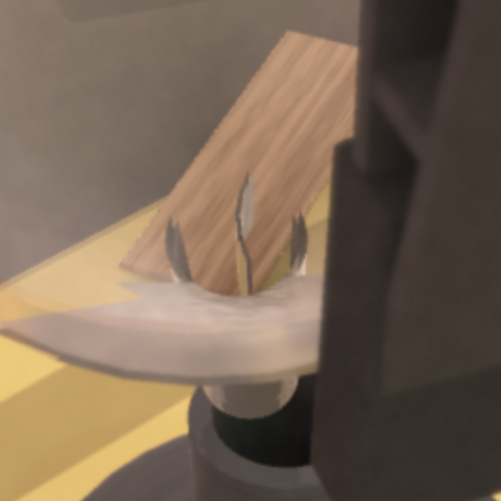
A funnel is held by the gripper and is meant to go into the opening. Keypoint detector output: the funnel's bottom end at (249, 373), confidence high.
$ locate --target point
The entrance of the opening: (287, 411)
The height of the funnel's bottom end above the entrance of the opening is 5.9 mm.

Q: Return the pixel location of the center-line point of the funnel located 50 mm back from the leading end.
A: (229, 172)

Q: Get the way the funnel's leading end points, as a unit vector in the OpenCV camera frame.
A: [-0.04, 0.38, 0.93]

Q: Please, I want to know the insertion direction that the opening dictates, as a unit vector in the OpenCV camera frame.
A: [-0.04, 0.70, 0.71]

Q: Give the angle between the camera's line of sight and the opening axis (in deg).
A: 44°

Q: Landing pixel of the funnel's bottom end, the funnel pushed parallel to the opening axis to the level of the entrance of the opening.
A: (250, 407)

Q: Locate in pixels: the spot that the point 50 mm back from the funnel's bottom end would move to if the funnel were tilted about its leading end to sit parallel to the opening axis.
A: (239, 25)

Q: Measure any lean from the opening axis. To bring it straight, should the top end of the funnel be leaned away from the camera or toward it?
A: Lean it 22 degrees away from the camera.

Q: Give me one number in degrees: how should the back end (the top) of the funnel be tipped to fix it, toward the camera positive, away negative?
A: -22°

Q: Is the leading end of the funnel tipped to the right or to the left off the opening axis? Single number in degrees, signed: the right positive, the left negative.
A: 1

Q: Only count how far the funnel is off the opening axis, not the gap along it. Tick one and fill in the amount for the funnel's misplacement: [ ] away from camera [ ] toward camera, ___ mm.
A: Away from camera, 0.8 mm
